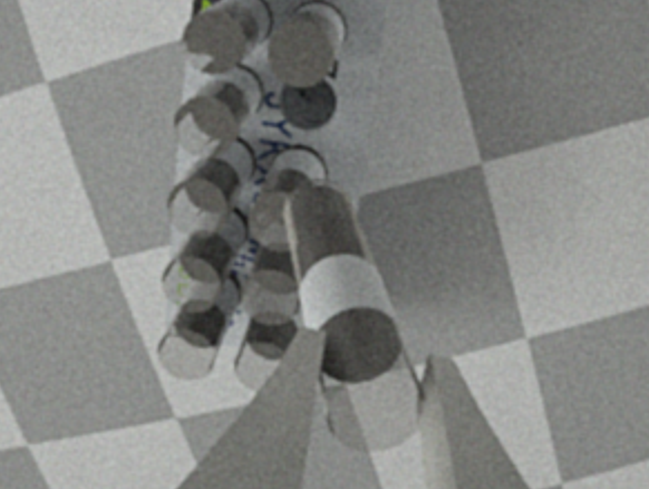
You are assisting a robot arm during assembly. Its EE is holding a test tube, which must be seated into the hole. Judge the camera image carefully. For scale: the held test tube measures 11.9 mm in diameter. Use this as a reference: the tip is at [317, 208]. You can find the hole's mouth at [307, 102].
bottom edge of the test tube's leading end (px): [317, 236]
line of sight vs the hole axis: 14°
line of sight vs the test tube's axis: 25°
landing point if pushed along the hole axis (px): [335, 143]
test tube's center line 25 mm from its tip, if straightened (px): [302, 263]
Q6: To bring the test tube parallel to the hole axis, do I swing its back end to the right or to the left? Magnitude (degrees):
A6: 12° left
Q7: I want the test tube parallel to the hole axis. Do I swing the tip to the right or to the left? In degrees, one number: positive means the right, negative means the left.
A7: 12
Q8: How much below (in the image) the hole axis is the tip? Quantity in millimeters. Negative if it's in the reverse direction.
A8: 9
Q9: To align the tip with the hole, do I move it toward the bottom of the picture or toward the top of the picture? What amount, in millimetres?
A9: 9 mm up
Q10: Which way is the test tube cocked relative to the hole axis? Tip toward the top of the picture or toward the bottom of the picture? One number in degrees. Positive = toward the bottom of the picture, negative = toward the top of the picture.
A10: -5
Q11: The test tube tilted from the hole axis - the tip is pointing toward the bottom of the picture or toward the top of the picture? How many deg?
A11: 5° up
